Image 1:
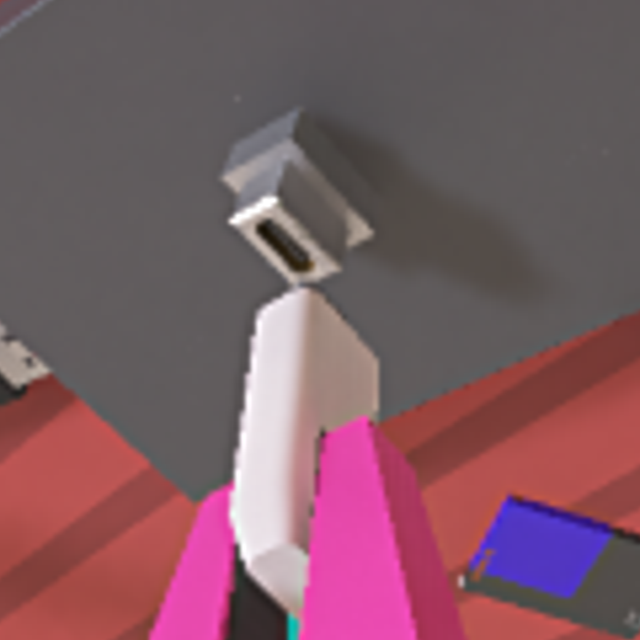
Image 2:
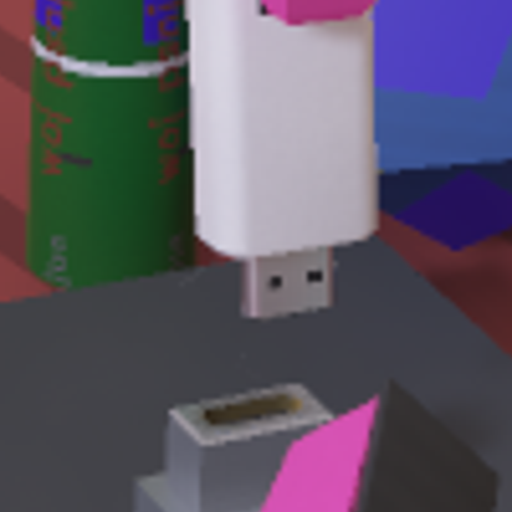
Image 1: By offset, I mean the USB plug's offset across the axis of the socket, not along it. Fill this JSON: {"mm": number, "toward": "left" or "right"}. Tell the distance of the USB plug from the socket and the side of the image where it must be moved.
{"mm": 5.9, "toward": "left"}
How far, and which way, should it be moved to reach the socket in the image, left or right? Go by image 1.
5.9 mm left
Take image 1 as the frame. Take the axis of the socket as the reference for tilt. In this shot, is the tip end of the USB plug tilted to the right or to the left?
It's tilted to the left.
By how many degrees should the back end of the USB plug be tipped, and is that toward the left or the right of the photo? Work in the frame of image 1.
6°, toward the left.
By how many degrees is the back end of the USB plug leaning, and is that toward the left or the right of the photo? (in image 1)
6°, toward the right.
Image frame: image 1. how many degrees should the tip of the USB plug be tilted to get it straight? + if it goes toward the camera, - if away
+7°
